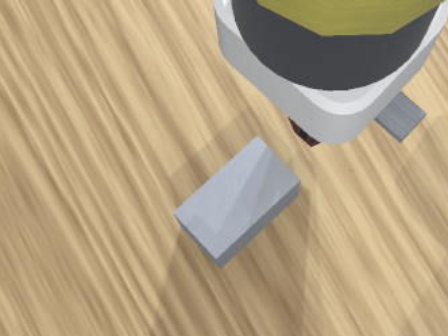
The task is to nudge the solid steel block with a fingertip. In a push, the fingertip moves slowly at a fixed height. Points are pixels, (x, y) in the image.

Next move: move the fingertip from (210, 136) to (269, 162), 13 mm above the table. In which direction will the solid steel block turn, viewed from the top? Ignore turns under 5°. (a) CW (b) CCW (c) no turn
a
